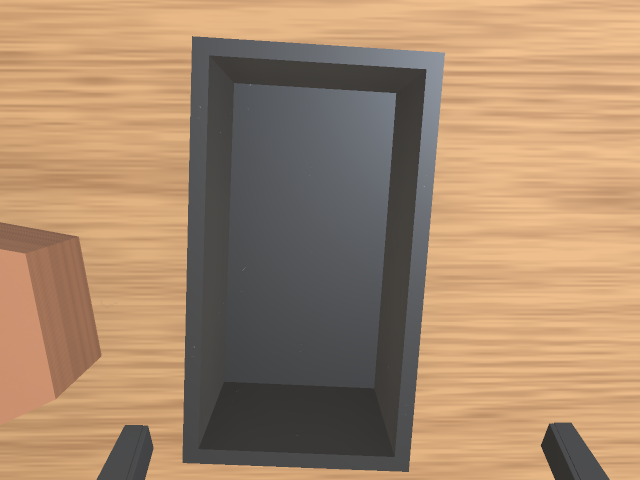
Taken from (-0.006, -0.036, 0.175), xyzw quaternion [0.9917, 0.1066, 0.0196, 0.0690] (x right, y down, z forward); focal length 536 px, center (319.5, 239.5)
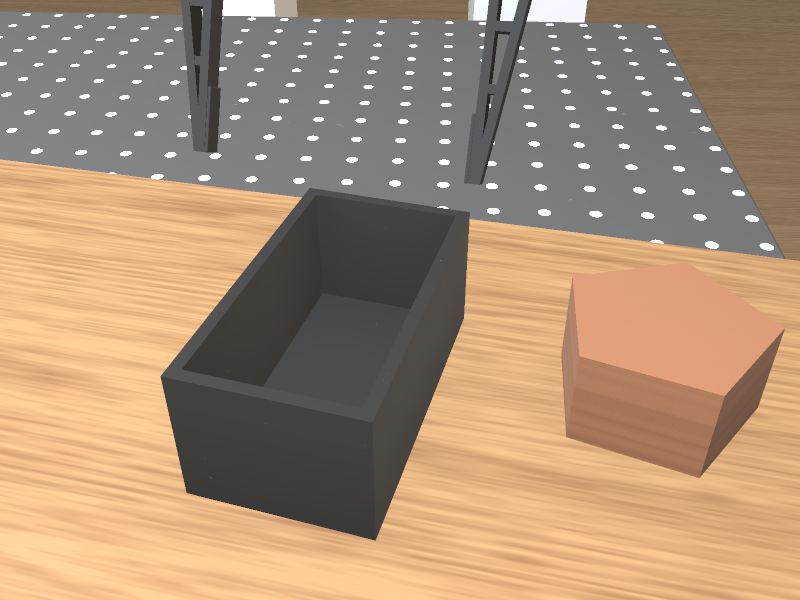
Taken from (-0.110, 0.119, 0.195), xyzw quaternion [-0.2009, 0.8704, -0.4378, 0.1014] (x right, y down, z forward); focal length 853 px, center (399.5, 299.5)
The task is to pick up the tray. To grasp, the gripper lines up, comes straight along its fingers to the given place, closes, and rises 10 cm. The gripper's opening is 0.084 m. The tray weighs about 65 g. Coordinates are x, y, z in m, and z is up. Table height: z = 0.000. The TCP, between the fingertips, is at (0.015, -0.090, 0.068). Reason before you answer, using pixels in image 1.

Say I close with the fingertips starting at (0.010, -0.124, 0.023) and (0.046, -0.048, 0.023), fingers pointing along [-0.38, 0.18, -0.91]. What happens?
Open fingertips: (296, 462) and (474, 245)
Their height above the table: 0.023 m
Way in: clear.
The fingers overlap it by 0.026 m from their tips.
They only catch its edge, so the first finger pushes it aside.
Answer: A finger catches its edge, and pushes it aside.
